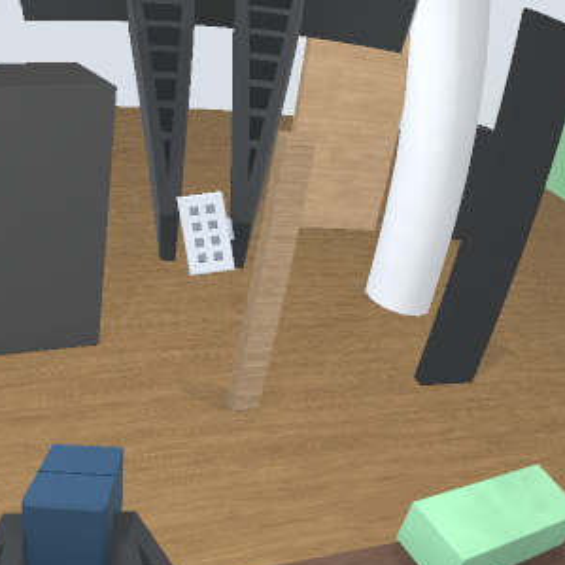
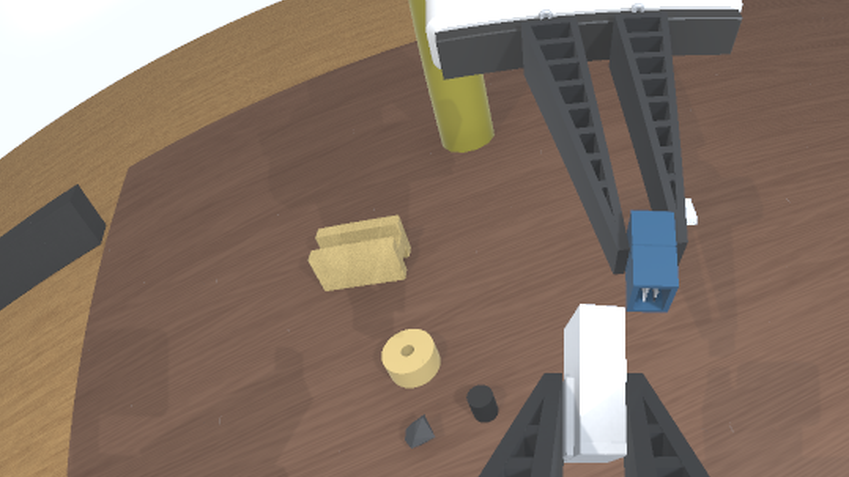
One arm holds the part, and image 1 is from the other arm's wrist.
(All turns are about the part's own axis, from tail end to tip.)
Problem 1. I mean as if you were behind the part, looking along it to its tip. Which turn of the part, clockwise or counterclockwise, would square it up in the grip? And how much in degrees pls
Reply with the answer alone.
14° counterclockwise
